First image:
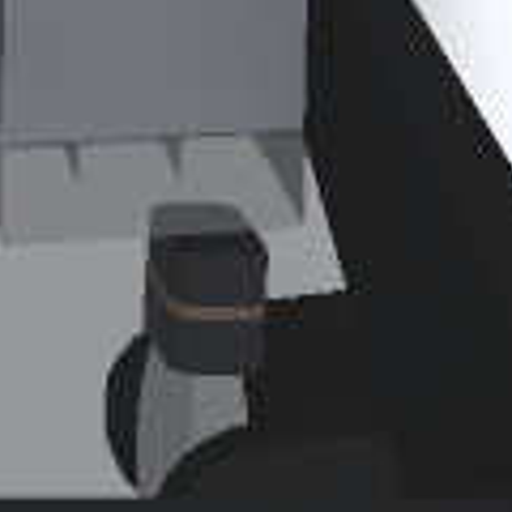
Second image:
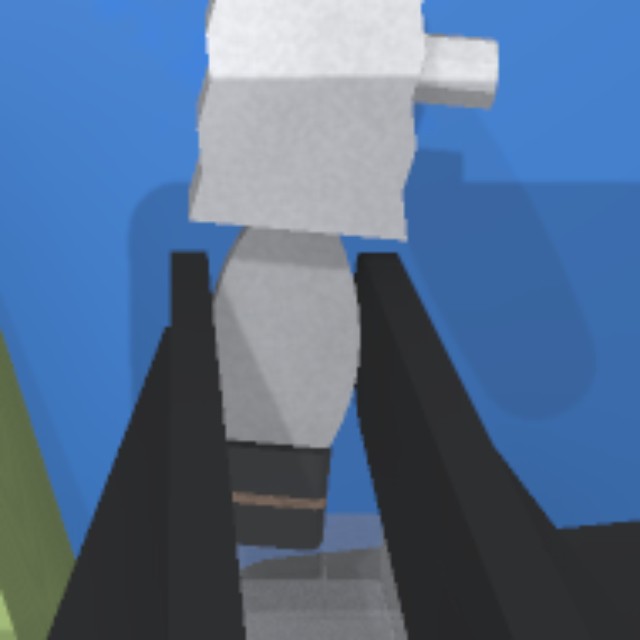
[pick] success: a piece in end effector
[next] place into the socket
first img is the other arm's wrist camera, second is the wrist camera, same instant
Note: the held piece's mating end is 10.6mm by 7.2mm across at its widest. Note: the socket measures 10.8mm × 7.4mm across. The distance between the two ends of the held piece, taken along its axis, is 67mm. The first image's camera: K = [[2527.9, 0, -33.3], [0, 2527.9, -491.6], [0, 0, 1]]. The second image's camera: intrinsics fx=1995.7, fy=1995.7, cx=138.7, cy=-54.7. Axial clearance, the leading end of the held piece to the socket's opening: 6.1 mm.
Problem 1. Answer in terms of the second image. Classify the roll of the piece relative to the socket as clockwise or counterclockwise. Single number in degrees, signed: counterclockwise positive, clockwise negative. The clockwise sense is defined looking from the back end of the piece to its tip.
-2.0
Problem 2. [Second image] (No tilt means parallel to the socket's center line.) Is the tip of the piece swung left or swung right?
It's swung left.
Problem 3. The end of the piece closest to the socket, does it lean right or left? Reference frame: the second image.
It leans left.
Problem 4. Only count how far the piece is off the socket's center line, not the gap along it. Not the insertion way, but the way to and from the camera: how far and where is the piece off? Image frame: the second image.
7 mm too close to the camera
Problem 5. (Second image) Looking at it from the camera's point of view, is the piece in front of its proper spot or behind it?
front
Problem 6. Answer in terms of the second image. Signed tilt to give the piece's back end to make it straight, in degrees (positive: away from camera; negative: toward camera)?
-4.8°
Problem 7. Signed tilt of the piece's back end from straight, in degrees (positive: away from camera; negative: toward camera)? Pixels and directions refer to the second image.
+4.8°
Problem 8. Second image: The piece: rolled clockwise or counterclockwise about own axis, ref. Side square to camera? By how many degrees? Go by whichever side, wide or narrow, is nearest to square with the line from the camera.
4.2° counterclockwise
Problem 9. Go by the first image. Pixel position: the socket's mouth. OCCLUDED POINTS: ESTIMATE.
(120, 162)
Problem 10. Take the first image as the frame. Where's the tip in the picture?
(208, 227)
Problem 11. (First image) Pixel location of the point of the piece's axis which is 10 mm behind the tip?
(198, 356)
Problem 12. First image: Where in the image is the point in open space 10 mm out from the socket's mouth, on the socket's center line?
(118, 288)
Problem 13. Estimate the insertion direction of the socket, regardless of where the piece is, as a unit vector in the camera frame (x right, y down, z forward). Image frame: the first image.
[0.00, -0.98, -0.18]
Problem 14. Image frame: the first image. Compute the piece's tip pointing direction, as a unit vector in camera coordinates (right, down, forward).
[0.07, -0.99, -0.08]
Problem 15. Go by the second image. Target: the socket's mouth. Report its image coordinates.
(268, 559)
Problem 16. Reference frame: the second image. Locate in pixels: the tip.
(263, 533)
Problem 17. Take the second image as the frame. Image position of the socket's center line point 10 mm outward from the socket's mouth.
(269, 461)
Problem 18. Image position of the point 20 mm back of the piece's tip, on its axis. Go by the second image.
(283, 320)
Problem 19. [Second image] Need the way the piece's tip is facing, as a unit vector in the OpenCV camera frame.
[-0.09, 0.99, 0.08]
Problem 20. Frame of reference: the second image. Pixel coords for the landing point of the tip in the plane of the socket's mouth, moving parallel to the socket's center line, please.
(263, 594)
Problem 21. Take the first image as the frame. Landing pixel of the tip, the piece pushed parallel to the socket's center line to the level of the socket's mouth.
(210, 151)
